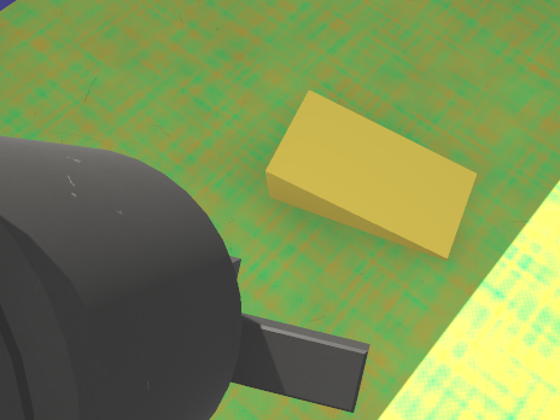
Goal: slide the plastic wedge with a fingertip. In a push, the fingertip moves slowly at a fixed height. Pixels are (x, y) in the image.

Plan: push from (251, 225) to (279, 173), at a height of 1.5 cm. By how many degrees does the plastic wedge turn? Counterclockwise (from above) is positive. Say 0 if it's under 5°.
-8

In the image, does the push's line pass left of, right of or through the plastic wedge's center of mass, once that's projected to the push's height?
Left of it

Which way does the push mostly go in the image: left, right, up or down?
up
